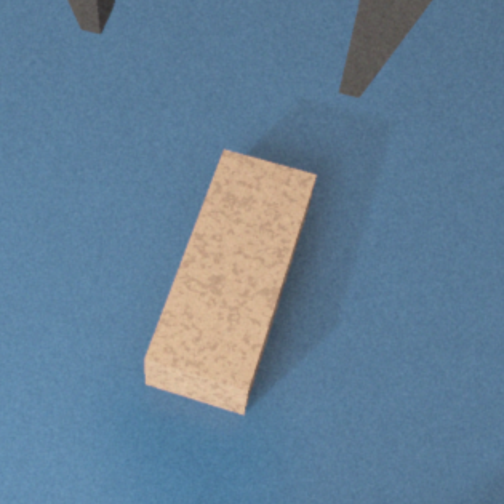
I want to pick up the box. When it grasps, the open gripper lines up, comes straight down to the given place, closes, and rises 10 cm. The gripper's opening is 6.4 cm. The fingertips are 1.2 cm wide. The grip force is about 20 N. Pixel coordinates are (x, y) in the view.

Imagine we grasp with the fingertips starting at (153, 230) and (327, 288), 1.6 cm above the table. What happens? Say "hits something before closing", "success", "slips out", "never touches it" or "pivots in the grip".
success
